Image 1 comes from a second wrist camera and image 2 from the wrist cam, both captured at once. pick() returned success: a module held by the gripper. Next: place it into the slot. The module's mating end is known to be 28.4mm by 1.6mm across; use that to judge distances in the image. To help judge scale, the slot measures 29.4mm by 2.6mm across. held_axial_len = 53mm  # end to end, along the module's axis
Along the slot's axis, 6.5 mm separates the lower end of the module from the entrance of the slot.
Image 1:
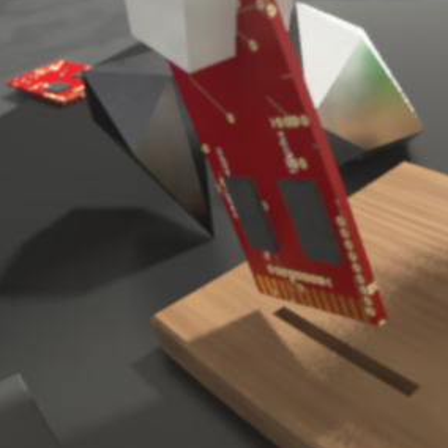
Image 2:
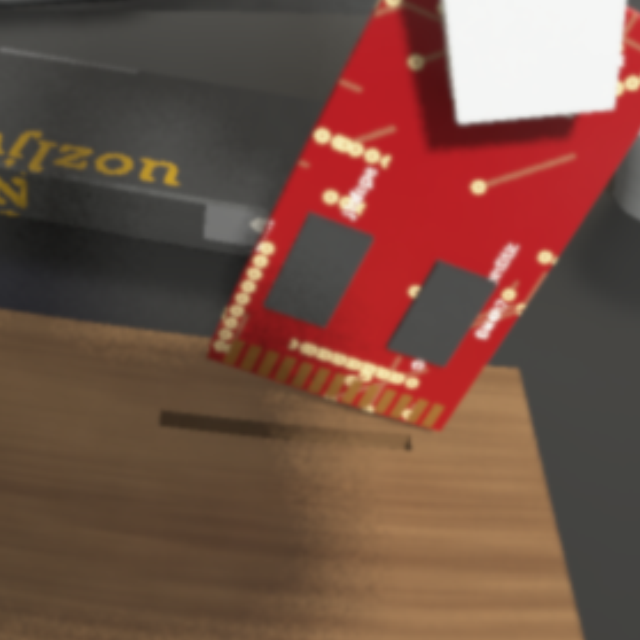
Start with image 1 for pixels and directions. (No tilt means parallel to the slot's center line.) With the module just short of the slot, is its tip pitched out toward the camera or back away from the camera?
Out toward the camera
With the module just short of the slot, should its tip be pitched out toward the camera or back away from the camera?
Back away from the camera
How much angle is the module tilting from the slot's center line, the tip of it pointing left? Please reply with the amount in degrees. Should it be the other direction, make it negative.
-11
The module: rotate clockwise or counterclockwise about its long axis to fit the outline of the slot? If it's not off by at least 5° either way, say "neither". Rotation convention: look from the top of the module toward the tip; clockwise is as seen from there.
neither
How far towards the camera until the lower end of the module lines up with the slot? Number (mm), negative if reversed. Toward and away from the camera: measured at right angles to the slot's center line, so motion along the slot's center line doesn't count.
3
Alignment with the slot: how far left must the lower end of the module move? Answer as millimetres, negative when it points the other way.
-3
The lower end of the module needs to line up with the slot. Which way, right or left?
right
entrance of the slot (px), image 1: [340, 348]
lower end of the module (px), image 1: [317, 306]
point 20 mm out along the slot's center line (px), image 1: [328, 241]
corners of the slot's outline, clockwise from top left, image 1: [271, 313], [283, 305], [421, 386], [409, 397]
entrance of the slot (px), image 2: [285, 431]
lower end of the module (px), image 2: [326, 393]
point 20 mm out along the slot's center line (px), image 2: [304, 297]
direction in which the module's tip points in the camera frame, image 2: [-0.48, 0.80, 0.36]
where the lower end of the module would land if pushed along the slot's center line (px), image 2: [319, 433]
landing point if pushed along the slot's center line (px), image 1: [321, 338]
